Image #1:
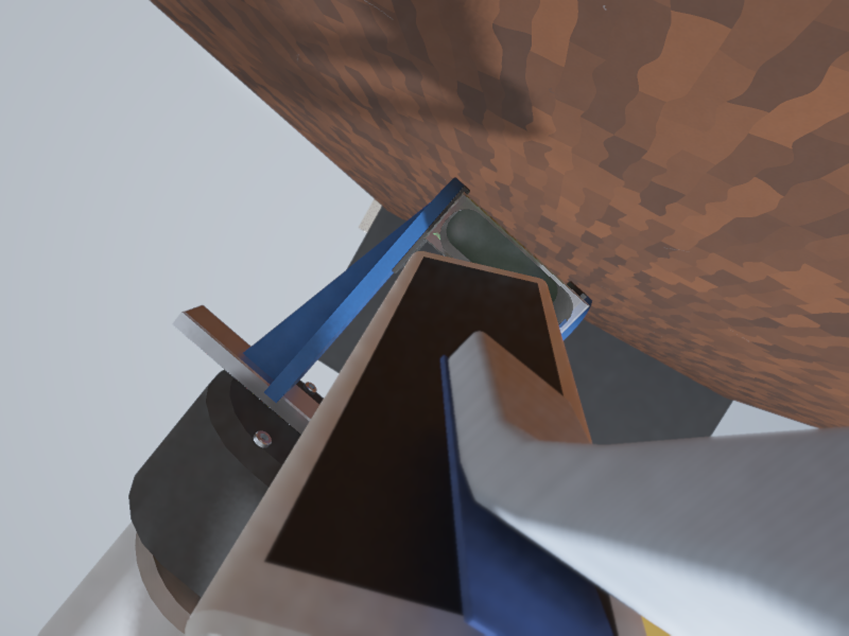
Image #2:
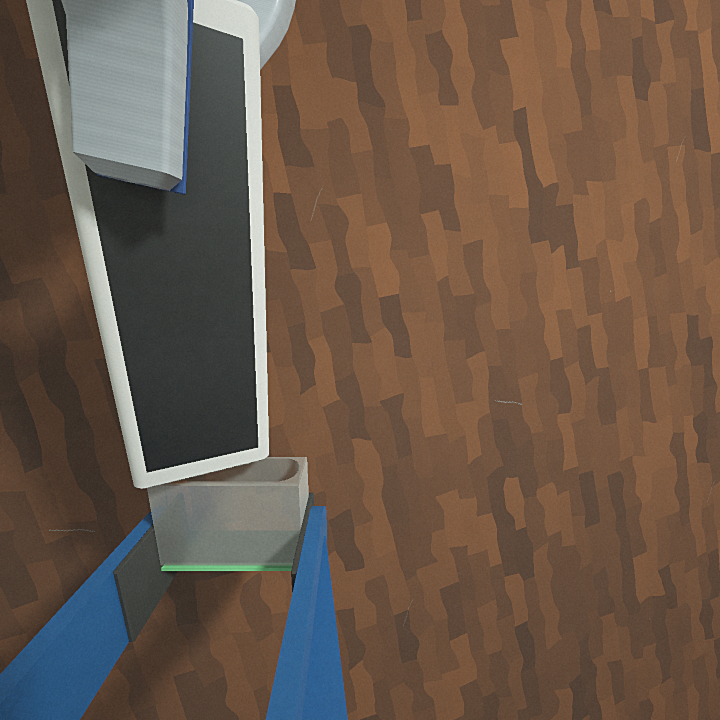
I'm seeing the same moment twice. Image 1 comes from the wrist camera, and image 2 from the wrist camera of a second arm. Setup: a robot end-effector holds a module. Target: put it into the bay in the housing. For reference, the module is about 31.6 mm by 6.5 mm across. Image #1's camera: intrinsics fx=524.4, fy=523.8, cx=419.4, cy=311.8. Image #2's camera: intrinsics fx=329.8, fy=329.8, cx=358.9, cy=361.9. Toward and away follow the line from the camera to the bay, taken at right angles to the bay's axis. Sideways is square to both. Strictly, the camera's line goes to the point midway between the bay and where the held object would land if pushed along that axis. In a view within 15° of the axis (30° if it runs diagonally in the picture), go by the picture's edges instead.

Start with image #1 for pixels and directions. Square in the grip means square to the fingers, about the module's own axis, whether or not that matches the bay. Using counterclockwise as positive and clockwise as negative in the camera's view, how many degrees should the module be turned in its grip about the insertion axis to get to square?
-28.9°
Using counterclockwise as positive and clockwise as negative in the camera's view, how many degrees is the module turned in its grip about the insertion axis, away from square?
+28.9°
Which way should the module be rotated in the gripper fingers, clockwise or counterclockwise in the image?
Clockwise
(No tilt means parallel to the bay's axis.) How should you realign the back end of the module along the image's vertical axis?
Tilt it up
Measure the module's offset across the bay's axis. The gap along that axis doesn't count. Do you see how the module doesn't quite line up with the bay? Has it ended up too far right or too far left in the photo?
It's ended up too far left.
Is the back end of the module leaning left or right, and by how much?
Left, 1.7°
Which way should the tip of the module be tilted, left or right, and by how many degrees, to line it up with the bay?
Left, 1.7 degrees
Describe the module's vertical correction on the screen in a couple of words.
Move it up
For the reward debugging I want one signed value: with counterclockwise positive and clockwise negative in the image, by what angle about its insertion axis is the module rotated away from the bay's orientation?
28.6°
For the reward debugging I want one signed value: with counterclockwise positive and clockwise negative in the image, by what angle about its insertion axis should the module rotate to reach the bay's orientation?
-28.6°
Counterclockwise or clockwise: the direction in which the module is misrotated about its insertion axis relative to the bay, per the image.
counterclockwise
